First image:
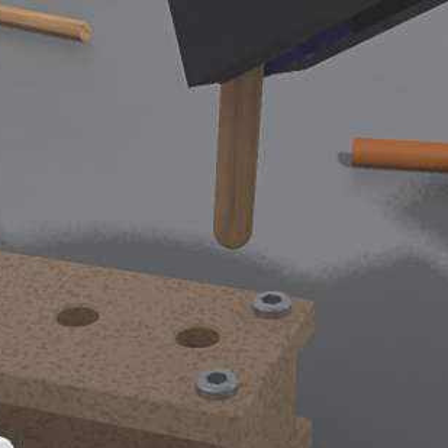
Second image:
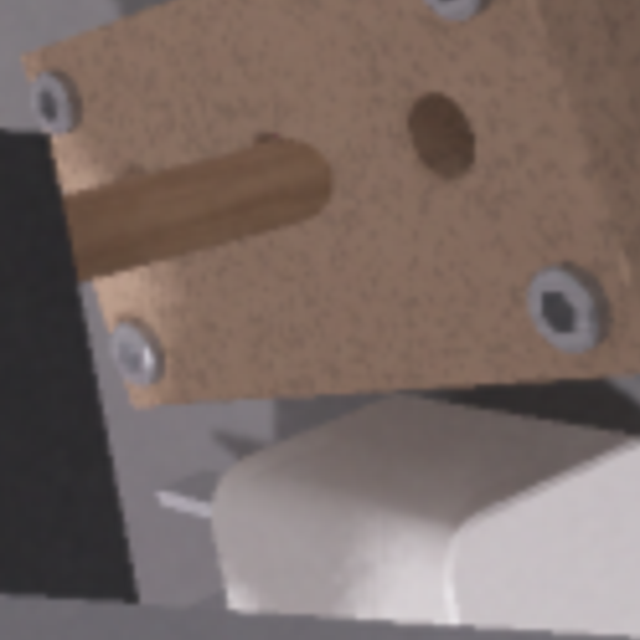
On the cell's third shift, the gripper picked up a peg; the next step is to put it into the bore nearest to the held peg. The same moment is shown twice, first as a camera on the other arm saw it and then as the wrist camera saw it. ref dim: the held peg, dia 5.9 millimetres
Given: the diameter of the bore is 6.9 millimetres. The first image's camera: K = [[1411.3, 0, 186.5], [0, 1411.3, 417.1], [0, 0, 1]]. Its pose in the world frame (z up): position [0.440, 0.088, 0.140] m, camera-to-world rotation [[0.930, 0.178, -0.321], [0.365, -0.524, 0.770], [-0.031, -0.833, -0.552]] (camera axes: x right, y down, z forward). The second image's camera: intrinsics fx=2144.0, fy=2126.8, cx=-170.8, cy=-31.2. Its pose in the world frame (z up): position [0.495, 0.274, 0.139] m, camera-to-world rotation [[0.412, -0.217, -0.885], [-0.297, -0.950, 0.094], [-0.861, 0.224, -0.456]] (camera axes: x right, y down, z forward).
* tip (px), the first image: (231, 247)
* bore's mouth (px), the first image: (197, 335)
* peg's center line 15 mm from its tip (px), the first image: (237, 150)
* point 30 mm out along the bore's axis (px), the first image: (192, 154)
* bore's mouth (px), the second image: (436, 137)
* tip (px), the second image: (320, 173)
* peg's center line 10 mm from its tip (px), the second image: (210, 202)
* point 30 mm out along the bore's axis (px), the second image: (117, 250)
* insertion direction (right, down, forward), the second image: [0.86, -0.22, 0.46]
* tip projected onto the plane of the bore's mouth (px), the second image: (483, 116)
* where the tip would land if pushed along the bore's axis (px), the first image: (233, 338)
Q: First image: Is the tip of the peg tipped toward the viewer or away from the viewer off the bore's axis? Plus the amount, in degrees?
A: 2° toward
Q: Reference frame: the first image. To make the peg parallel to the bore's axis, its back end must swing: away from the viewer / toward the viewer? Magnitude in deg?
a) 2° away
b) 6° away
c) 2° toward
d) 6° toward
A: c
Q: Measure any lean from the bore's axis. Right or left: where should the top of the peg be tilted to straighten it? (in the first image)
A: left
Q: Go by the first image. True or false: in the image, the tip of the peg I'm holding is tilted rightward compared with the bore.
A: False
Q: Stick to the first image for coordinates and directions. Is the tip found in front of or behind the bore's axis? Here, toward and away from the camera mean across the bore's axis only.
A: in front
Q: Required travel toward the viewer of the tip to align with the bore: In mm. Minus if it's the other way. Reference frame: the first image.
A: -1.3
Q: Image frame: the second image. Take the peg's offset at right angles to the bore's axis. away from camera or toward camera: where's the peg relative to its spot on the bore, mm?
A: toward camera, 5.6 mm
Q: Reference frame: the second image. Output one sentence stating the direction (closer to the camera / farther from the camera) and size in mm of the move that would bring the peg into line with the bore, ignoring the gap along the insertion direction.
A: Move it 5.6 mm farther from the camera.
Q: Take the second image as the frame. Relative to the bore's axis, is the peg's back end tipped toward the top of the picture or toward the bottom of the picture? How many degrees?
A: 4° up
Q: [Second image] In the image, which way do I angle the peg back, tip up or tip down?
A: Tip up
